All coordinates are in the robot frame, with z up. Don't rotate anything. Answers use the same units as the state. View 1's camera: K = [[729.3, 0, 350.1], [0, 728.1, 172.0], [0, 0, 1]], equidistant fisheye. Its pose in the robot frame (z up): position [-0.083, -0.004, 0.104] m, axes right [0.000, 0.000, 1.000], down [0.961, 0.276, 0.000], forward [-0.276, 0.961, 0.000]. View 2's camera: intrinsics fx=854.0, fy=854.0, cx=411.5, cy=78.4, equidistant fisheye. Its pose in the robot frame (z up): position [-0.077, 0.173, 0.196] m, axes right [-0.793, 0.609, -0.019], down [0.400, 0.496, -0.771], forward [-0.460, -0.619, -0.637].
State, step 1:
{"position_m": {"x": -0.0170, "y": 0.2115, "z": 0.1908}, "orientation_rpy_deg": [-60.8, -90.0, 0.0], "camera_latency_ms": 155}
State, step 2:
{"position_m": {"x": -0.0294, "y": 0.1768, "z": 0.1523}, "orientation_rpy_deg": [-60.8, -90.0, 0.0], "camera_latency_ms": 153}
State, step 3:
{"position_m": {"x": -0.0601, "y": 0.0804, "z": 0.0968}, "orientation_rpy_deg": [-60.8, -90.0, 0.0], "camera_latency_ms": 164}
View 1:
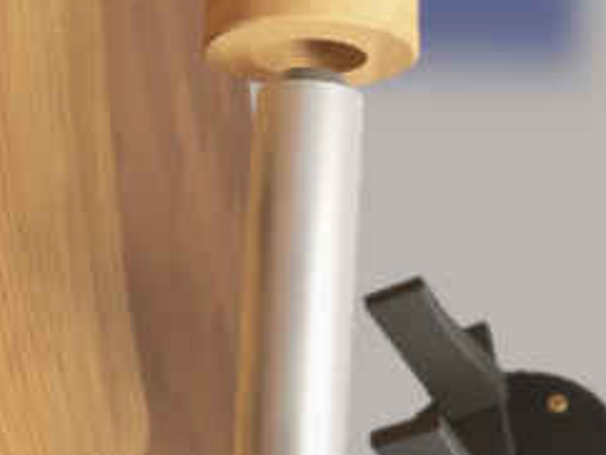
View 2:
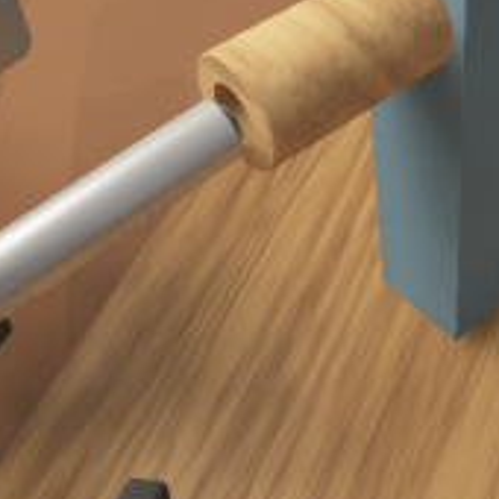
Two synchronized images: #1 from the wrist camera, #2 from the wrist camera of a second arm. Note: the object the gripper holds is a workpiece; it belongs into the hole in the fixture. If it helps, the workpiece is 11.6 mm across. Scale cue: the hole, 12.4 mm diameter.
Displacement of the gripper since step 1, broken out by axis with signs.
{"x": -0.0431, "y": -0.1311, "z": -0.0940}
